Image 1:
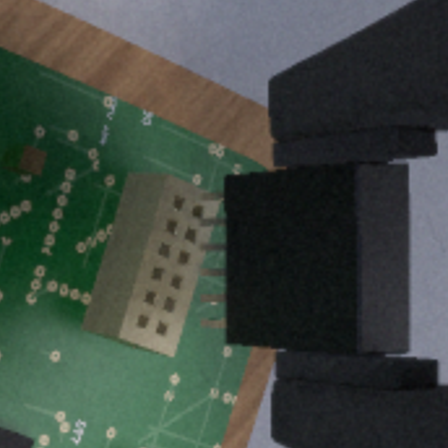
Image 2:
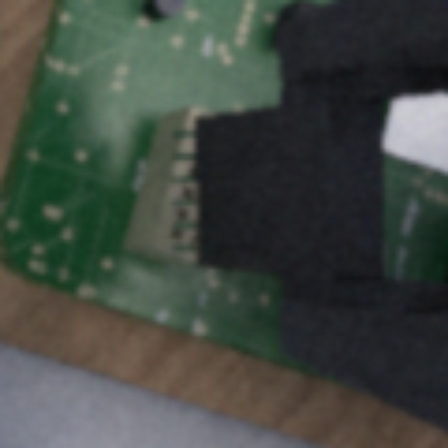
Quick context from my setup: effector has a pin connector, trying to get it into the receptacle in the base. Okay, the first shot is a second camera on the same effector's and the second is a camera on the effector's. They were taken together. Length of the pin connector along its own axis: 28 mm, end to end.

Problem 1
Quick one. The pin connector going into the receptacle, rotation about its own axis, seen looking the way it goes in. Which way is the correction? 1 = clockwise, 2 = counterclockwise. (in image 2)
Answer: 1
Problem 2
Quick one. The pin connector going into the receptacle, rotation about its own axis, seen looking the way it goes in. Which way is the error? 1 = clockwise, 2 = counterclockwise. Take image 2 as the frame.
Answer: 2
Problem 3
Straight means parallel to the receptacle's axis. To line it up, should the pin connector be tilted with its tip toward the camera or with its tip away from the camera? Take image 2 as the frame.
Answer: Tilt it 3° with its tip away from the camera.
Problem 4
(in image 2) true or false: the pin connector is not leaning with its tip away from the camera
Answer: true
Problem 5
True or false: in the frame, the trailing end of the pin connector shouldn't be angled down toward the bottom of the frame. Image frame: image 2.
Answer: True
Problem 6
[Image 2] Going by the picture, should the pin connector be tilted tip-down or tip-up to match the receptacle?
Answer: tip-down
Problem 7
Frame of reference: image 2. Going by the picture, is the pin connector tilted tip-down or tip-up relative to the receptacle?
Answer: tip-up
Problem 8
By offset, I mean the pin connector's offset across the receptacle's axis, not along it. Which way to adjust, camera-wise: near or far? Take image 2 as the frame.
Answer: Far.
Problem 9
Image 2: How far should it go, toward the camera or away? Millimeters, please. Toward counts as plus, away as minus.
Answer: -3.5 mm
